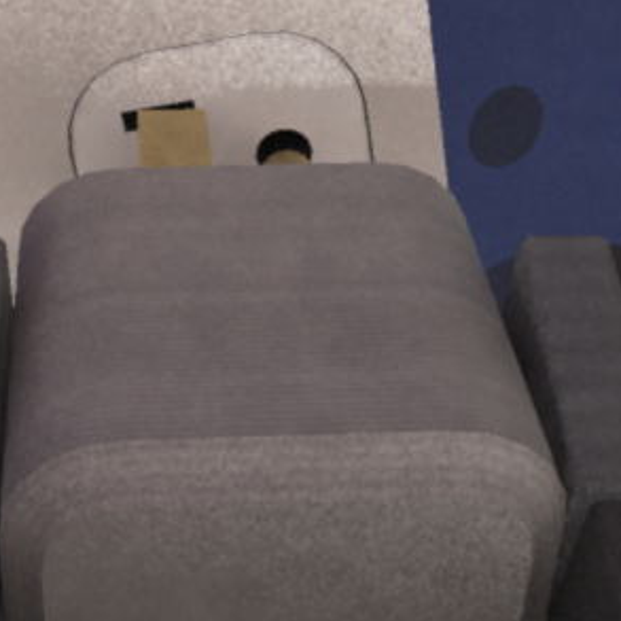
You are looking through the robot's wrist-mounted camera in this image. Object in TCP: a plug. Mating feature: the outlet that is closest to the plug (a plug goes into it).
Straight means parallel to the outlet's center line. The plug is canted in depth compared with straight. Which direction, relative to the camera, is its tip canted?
Toward the camera
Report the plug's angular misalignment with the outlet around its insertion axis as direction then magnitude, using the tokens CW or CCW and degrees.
CW 10
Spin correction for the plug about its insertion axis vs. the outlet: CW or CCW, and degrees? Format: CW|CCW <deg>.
CCW 10
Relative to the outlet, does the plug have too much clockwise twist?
Yes.
